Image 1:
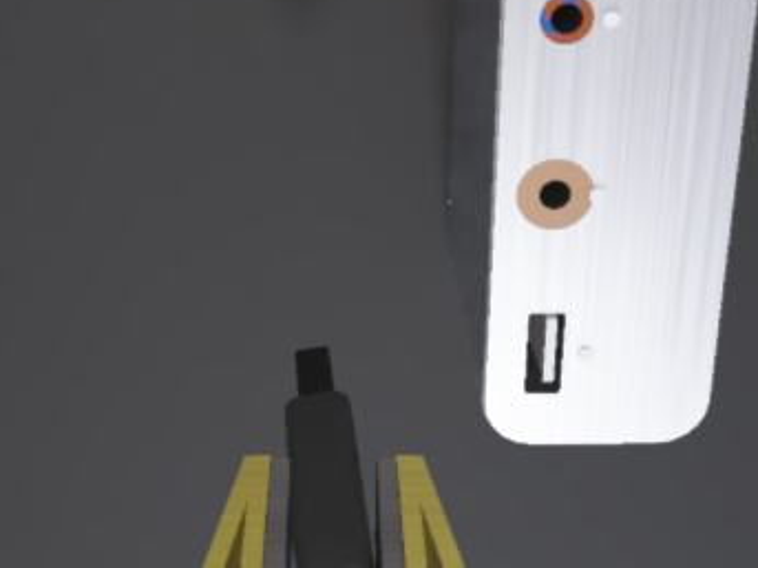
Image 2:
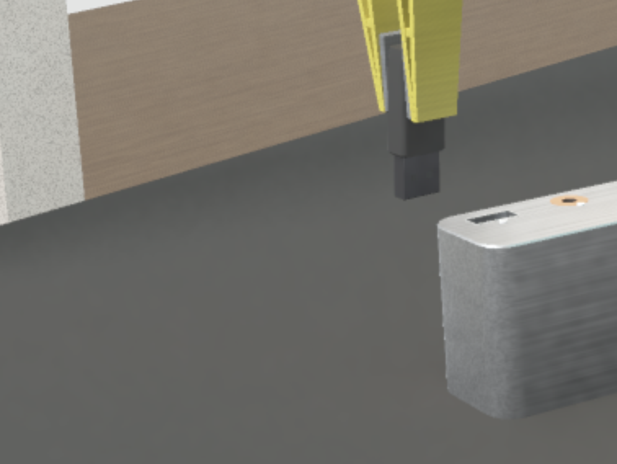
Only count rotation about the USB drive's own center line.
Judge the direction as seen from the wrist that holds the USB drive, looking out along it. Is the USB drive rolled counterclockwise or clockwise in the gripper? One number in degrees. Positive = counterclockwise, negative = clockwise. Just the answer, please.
+7.2
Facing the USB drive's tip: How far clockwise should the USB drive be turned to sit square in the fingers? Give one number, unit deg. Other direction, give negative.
-7.2
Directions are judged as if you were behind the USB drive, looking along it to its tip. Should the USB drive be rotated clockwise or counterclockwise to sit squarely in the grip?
clockwise
